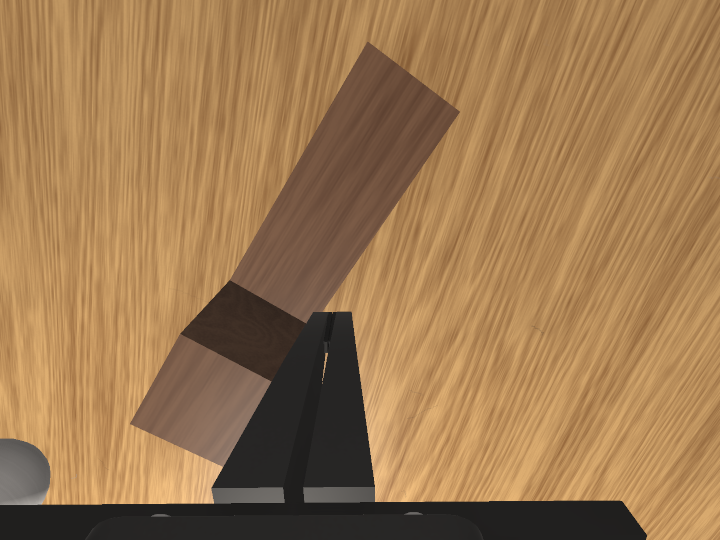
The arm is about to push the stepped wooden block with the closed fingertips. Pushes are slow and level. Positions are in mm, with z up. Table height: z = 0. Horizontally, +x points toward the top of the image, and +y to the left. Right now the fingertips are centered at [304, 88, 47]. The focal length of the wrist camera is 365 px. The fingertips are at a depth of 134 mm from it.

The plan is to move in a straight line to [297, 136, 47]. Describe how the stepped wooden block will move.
It slides along with almost no turn.

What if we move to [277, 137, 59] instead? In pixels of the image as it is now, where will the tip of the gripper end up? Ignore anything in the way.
[194, 400]

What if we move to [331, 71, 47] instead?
[377, 248]
